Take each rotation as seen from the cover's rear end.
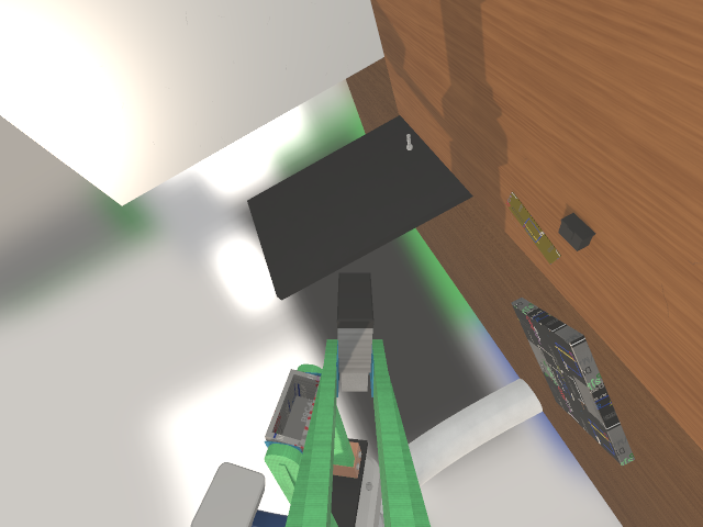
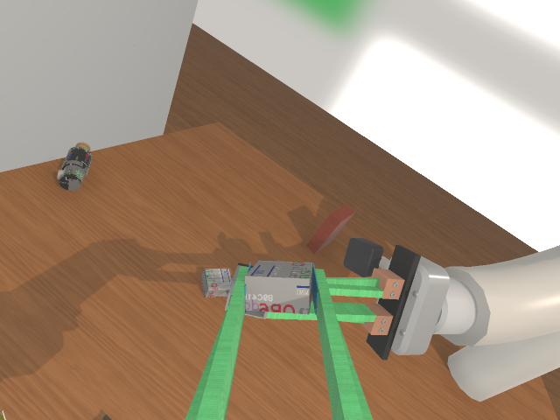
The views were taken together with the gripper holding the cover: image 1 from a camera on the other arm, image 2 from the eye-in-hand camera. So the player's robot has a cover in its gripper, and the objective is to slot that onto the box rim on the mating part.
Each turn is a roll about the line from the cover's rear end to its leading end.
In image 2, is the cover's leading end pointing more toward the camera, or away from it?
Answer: Away
